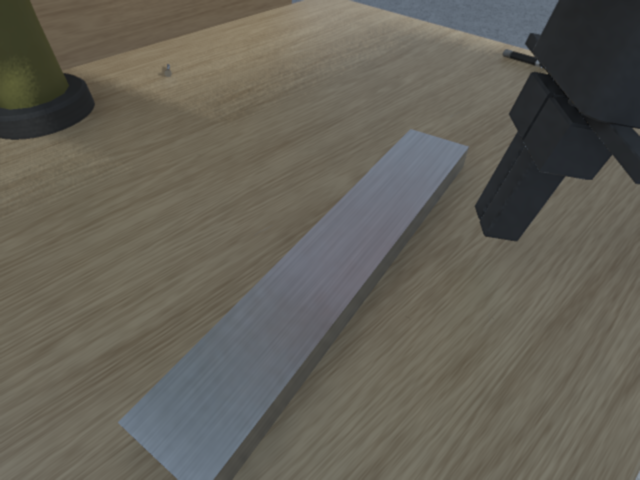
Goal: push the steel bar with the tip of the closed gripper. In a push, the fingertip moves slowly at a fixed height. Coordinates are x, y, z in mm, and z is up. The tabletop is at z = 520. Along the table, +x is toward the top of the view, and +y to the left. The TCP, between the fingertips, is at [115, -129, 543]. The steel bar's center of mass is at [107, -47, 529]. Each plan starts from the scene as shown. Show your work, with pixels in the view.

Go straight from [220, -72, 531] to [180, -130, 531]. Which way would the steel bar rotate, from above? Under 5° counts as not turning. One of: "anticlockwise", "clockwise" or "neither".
Center of mass: [344, 255]
Path: [371, 140] to [461, 170]
Looking along the push, its line passes 107 mm left of the center of mass.
Pushing on the left turns it clockwise.
Answer: clockwise

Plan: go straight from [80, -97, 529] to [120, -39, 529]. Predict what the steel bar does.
Center of mass: [344, 255]
Path: [444, 292] to [329, 238]
Looking along the push, its line passes 6 mm right of the center of mass.
Pushing on the right turns it counterclockwise.
Answer: It slides, and turns counterclockwise by about 20° (seen from above).

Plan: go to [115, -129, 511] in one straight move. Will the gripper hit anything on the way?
Path of the gripper's tip: [494, 223] to [479, 262]
Height above the table: 23 mm to -9 mm
After 23 mm, a finger hits the table at [496, 251].
Answer: Yes.

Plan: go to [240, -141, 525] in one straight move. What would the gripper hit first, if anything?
Path of the gripper's tip: [494, 223] to [455, 132]
Height above the table: 23 mm to 5 mm
After 58 mm, a finger hits the steel bar at [458, 160].
Answer: The steel bar

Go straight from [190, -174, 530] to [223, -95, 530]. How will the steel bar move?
Center of mass: [344, 255]
Path: [521, 162] to [400, 139]
Looking along the push, its line passes 125 mm right of the center of mass.
Pushing on the right turns it counterclockwise.
Answer: It slides, and turns counterclockwise by about 15° (seen from above).

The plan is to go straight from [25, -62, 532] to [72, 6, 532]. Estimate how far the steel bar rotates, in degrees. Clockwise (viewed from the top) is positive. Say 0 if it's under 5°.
Center of mass: [344, 255]
Path: [389, 396] to [240, 304]
Looking along the push, its line passes 58 mm left of the center of mass.
Pushing on the left turns it clockwise.
Answer: 24
